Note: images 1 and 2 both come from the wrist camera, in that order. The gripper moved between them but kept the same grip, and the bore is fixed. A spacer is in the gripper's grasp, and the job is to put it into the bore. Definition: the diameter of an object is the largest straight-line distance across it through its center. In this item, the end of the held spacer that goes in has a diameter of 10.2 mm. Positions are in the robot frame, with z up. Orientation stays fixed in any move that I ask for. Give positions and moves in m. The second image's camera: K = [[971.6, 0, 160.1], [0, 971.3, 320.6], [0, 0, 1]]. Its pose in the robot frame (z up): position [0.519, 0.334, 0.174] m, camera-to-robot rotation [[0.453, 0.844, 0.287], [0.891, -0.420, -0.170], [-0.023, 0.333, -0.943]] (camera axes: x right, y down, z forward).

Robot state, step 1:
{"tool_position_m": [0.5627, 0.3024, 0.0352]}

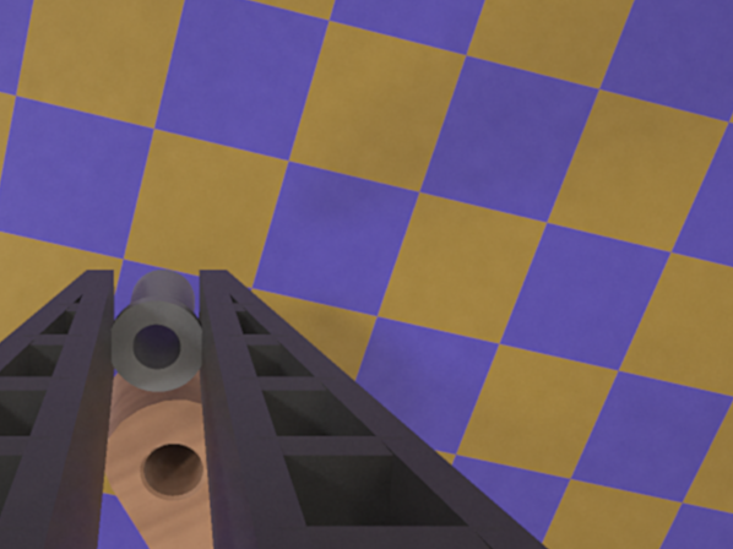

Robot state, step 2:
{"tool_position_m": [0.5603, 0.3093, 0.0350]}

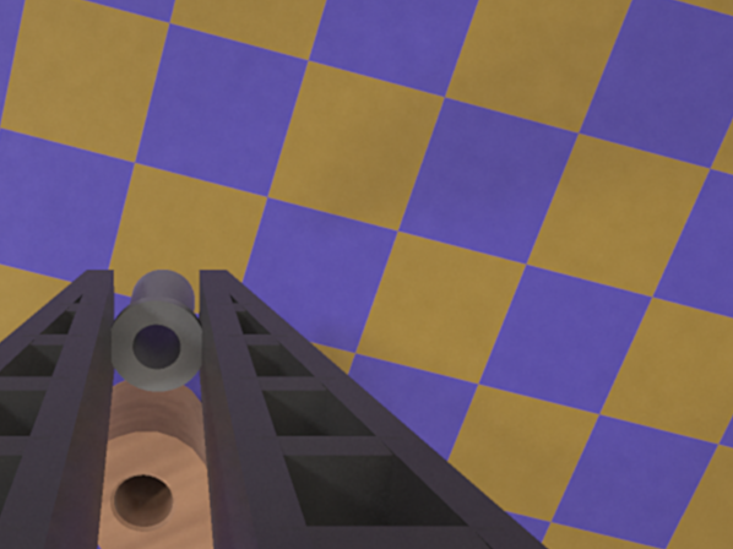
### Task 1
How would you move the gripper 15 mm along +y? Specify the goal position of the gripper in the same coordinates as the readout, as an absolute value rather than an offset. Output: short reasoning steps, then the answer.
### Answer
Now at [0.5603, 0.3093, 0.0350]
Move by [0.0000, 0.0150, 0.0000]
x: 0.5603 + 0.0000 = 0.5603
y: 0.3093 + 0.0150 = 0.3243
z: 0.0350 + 0.0000 = 0.0350
Final answer: [0.5603, 0.3243, 0.0350]

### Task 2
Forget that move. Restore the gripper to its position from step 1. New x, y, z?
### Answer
[0.5627, 0.3024, 0.0352]

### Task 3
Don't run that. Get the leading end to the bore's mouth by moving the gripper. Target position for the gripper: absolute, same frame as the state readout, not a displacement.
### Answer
[0.5920, 0.2894, 0.0347]
